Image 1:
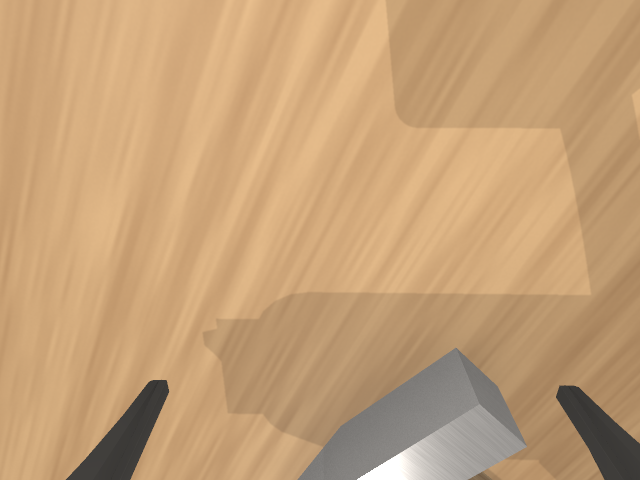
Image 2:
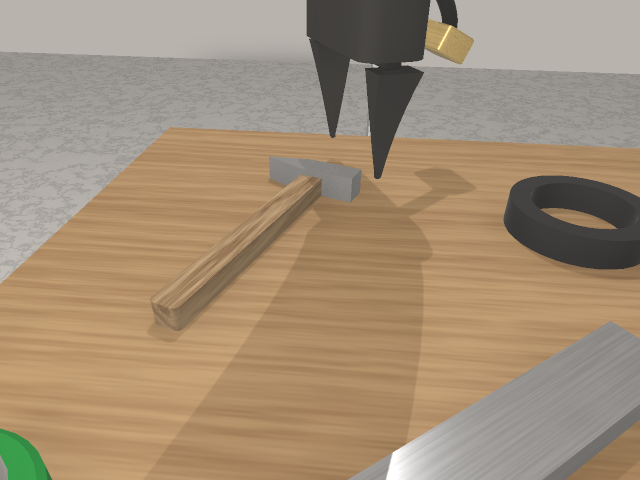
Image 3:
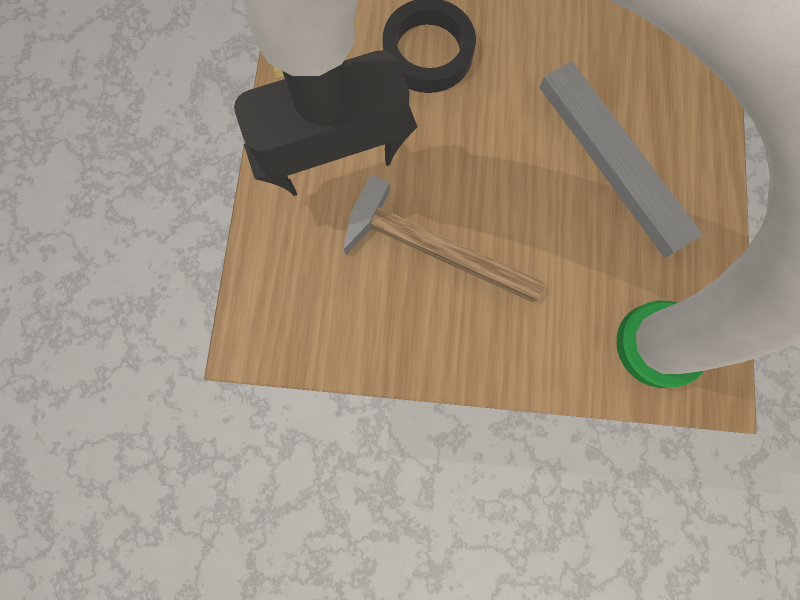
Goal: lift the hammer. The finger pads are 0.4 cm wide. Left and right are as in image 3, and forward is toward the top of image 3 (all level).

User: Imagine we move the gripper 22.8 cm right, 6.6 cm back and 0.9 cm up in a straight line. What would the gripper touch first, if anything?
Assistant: Nothing
